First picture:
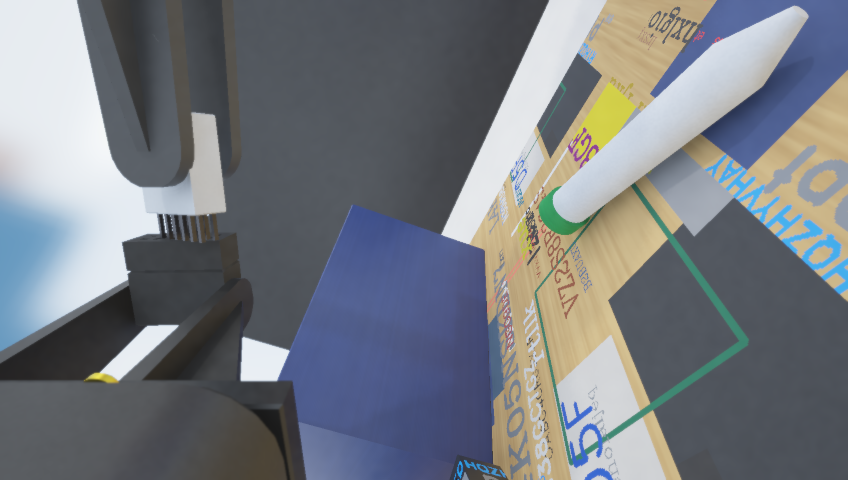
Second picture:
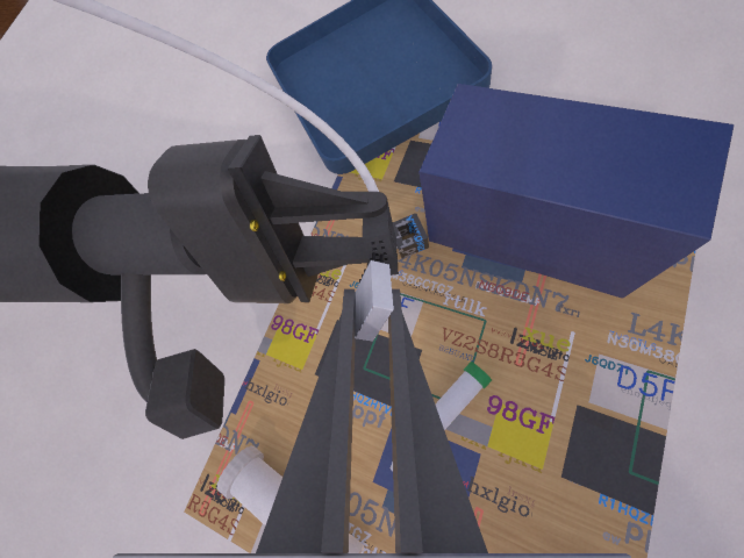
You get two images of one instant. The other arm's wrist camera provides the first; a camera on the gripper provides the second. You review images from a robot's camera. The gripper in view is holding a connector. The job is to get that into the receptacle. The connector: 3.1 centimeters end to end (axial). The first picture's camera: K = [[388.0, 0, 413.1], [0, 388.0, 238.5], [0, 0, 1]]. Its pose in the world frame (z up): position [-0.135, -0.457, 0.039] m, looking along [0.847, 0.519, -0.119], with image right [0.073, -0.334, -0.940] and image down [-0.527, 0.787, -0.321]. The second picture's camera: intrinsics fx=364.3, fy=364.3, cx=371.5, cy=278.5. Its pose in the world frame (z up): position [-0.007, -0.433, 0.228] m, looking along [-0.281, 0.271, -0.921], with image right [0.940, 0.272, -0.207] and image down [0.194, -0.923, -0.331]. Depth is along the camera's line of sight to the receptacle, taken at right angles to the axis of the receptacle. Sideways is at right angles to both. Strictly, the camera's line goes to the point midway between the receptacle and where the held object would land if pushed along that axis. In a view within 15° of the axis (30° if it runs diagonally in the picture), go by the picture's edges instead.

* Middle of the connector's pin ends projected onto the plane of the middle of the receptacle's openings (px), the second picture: x=370, y=266
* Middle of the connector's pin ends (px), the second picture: x=370, y=267
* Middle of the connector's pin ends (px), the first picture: x=188, y=239
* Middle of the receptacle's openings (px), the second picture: x=381, y=257
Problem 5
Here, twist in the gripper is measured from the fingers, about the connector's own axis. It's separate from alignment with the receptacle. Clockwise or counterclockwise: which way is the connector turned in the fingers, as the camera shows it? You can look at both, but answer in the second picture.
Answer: clockwise
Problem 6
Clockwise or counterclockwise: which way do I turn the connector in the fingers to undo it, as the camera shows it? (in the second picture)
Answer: counterclockwise
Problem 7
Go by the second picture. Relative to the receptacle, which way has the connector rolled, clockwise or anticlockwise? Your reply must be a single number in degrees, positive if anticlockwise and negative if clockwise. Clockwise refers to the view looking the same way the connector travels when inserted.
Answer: -32
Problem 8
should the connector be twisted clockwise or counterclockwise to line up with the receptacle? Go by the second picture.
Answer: counterclockwise
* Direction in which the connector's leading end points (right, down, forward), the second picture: [-0.04, -0.74, 0.67]
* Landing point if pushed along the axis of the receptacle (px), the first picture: x=189, y=241
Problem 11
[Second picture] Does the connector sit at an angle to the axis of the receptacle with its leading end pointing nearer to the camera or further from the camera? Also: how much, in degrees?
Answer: Further, 2°
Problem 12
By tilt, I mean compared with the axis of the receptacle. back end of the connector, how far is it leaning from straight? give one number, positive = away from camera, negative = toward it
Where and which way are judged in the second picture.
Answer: -2°
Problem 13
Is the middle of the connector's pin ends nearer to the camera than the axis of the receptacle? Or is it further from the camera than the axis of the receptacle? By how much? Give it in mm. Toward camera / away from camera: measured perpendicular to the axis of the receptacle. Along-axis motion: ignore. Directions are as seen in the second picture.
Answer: Further, 6.0 mm
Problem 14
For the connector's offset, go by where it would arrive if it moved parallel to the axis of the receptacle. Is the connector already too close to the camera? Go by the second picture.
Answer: No
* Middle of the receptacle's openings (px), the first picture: x=182, y=236
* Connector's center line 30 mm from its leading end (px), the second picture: x=373, y=324
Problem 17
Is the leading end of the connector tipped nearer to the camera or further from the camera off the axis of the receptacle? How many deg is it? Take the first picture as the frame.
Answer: Nearer, 3°
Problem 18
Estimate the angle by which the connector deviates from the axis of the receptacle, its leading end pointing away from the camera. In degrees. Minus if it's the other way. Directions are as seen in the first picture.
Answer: -3
